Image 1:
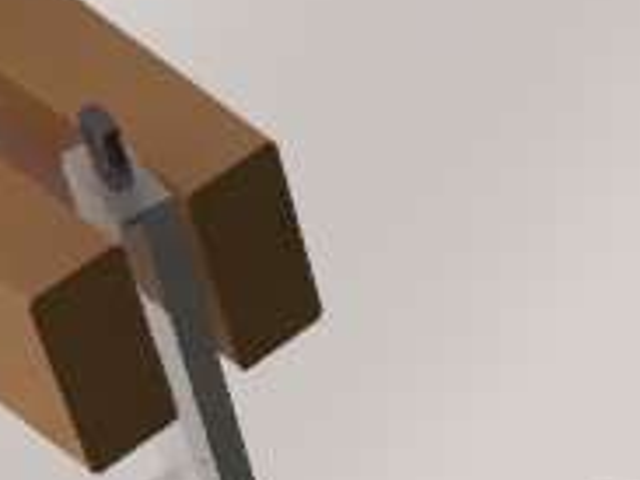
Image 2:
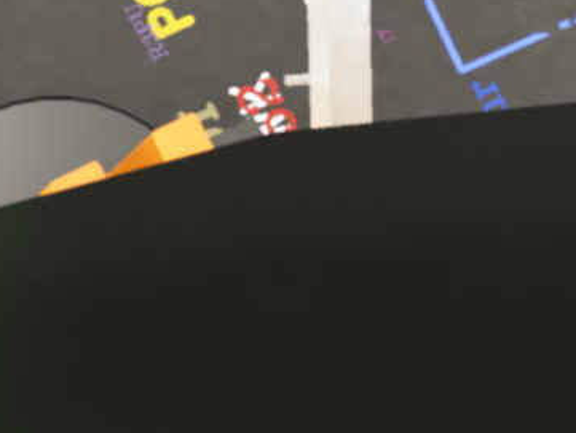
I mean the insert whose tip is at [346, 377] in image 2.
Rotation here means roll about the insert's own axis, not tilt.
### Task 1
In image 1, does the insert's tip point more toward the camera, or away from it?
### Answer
toward

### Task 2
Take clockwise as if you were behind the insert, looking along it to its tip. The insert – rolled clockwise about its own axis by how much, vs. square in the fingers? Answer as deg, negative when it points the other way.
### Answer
-10

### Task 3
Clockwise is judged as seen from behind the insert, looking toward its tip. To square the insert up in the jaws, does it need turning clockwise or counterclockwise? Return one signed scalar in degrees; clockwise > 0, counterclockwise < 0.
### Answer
+10
